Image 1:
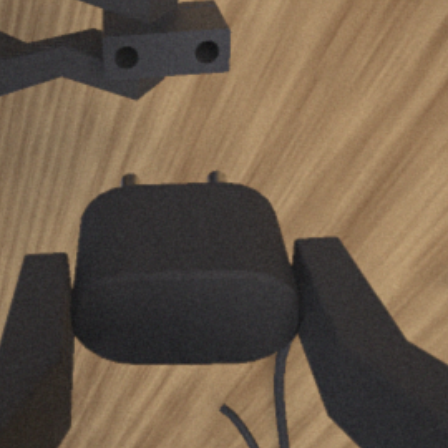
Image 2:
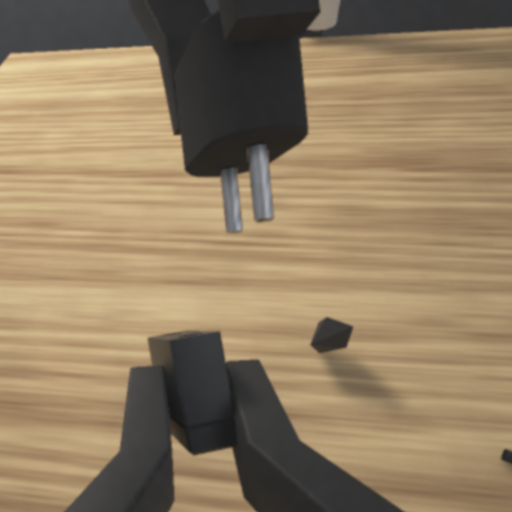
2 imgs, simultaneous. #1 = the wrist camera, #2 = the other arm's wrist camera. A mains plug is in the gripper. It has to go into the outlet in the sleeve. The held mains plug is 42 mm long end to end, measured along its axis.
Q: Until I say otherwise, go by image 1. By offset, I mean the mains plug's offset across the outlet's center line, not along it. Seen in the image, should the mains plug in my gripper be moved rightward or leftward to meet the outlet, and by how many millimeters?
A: Rightward, 5 mm
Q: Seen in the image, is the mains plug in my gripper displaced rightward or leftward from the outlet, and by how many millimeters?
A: Leftward, 5 mm
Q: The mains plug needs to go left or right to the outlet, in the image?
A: Right
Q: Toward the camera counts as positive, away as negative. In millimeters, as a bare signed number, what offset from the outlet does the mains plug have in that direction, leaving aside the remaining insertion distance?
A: -20
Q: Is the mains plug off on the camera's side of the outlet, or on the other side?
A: the other side
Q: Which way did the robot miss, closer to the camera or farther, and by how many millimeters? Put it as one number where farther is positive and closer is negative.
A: +20 mm
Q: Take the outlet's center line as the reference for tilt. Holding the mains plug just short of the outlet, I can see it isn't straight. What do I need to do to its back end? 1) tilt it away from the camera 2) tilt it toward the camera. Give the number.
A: 2
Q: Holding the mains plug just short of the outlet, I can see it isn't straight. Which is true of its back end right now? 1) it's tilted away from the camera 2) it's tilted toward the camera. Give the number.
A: 1
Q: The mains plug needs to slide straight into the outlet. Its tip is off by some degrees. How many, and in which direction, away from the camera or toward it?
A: 3 degrees, toward the camera.
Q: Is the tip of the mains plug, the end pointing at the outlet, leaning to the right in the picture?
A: Yes
